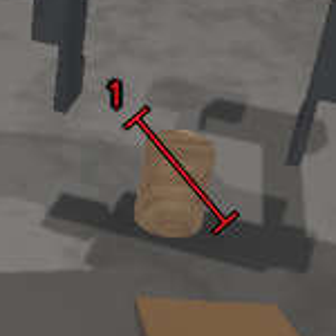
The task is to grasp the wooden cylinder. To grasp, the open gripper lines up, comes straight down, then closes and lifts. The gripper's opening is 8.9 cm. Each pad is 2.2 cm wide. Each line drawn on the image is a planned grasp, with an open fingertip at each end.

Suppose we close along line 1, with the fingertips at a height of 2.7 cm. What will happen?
It's held firmly, and lifts cleanly.
